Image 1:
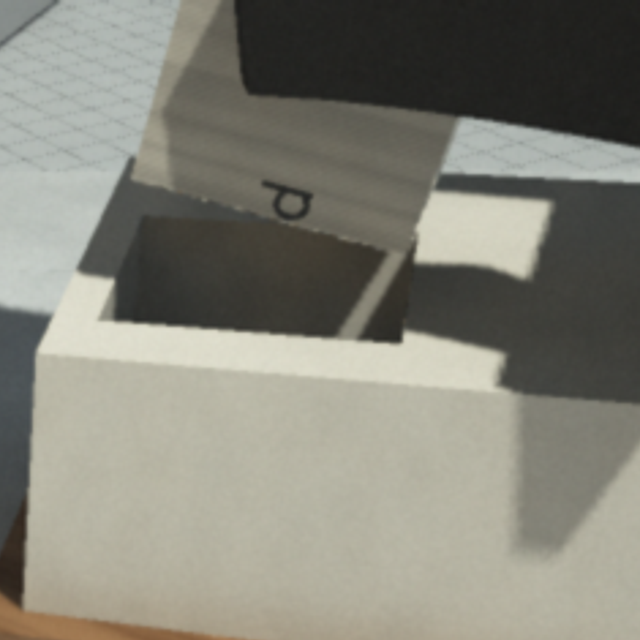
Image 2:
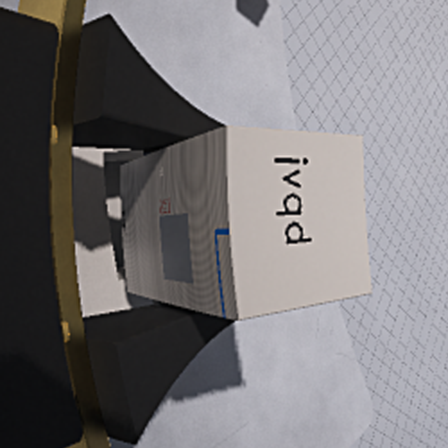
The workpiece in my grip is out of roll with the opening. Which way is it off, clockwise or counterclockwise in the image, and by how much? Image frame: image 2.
Clockwise, by 5°.
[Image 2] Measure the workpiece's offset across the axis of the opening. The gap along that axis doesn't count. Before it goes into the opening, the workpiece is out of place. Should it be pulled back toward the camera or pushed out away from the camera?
Pushed out
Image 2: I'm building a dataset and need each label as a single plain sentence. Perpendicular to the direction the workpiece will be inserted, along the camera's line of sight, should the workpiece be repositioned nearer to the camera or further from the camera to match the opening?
It should be repositioned further from the camera.
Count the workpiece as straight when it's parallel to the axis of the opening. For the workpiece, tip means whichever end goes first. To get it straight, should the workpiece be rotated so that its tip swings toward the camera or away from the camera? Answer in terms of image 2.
Toward the camera
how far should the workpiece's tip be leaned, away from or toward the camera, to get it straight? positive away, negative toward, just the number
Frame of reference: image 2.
-11°
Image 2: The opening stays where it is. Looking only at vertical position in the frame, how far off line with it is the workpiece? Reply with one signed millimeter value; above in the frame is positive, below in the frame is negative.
-6 mm
